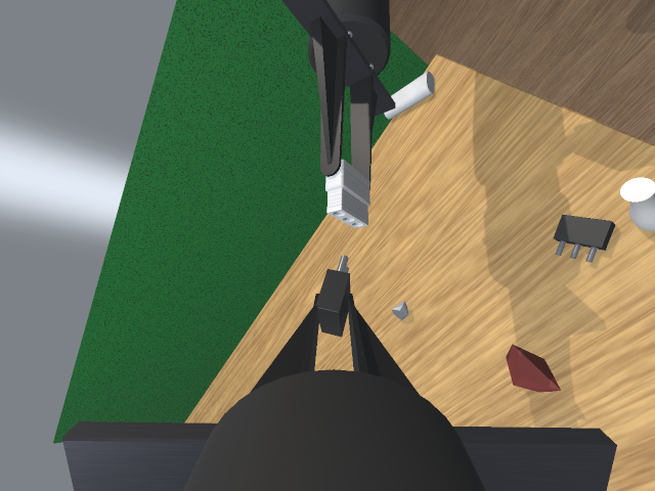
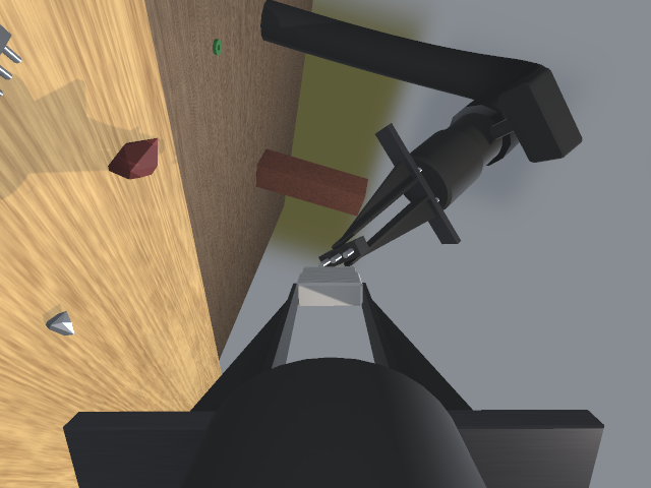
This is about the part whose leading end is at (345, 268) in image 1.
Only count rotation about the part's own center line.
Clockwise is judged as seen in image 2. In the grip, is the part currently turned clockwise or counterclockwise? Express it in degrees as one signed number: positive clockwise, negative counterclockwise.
4

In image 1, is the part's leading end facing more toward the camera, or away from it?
Away
